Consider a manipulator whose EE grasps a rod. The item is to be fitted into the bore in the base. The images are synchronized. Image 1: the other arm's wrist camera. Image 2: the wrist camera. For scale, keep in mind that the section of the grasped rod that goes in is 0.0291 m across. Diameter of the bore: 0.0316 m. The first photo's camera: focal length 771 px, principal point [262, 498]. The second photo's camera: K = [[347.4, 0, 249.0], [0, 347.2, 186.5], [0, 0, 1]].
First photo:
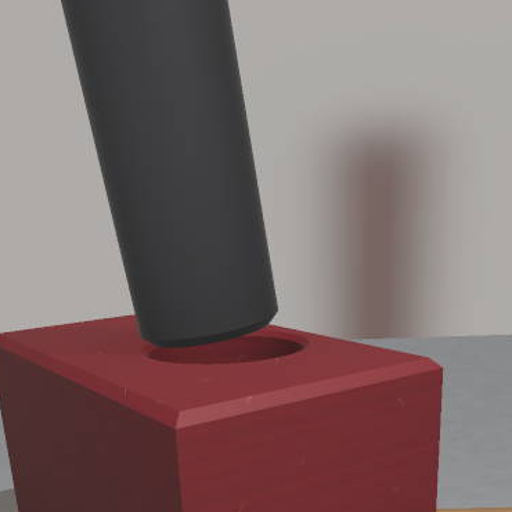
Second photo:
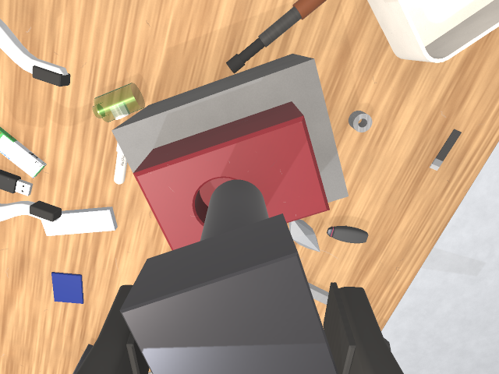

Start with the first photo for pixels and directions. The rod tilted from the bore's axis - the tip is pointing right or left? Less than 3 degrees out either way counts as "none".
right
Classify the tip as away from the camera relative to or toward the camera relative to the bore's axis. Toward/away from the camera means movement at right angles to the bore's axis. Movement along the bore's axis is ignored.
away
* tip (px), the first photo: [211, 331]
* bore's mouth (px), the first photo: [225, 345]
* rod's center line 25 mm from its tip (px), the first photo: [185, 204]
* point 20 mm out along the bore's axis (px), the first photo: [219, 241]
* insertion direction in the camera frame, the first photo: [0.04, 0.92, 0.38]
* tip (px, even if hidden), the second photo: [237, 205]
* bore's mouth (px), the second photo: [224, 206]
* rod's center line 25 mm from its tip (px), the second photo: [237, 222]
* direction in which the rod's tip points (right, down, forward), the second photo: [-0.04, -0.26, 0.96]
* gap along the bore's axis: 0.0018 m
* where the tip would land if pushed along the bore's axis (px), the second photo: [237, 203]
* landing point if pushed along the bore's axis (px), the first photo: [211, 339]
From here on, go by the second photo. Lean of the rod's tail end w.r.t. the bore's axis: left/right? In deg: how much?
0 degrees
